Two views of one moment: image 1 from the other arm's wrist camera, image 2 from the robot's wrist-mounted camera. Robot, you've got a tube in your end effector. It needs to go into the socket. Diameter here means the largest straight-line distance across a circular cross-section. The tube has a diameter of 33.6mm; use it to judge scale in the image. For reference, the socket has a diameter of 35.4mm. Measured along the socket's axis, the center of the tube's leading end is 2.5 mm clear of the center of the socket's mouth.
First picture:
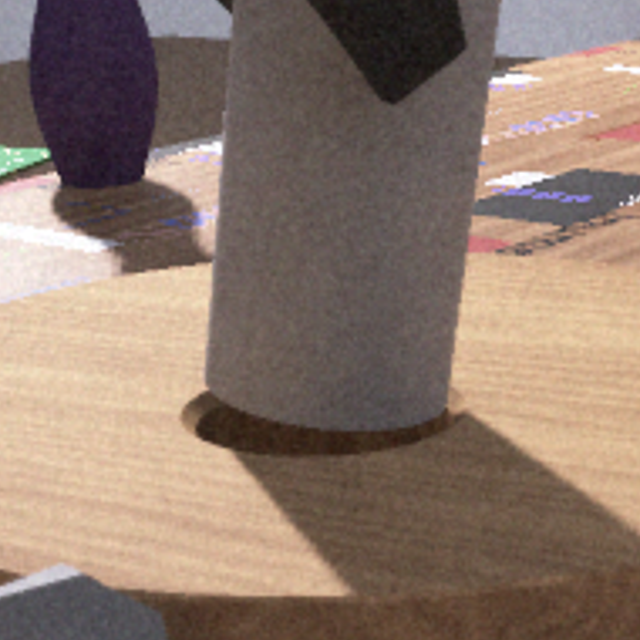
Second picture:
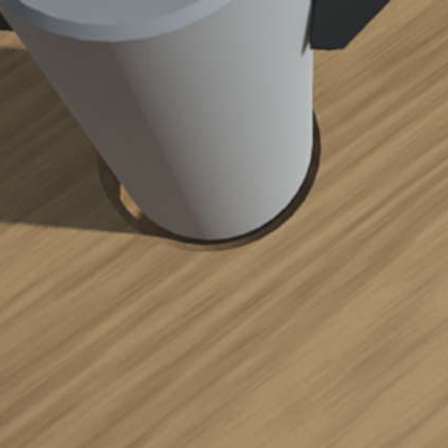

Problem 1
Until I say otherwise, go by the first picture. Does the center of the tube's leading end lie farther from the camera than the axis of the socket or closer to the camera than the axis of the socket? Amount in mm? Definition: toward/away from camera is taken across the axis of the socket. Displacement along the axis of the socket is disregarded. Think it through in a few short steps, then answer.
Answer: The first picture: lower end at (325, 387), socket at (323, 408)
The second picture: lower end at (212, 144), socket at (207, 146)
Let g be the gap along the axis, d the offset away from the first picture's camera, and s the offset to the right in the first picture
s ≈ 0.4 mm
In the first picture it looks 2.8 mm out along the axis: 0.95 g + 0.31 d = 2.8
In the second picture it looks 1.0 mm across the axis (right is positive): 0.87 d - 0.49 s = 1.0
Solving: g = 2.5 mm, d = 1.4 mm
Answer: farther, 1.4 mm

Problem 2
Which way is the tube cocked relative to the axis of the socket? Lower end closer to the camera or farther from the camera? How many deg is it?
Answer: farther, 1°
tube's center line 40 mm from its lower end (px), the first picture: (357, 94)
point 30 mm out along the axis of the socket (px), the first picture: (314, 191)
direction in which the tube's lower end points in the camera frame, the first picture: [-0.10, 0.92, 0.38]
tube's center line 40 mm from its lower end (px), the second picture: (177, 31)
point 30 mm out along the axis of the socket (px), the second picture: (198, 46)
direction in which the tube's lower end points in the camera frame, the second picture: [0.16, 0.15, 0.97]
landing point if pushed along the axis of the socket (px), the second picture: (213, 151)
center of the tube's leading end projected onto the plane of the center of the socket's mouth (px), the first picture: (326, 405)

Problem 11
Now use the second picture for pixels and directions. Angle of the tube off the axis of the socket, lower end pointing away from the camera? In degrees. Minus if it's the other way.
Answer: 7
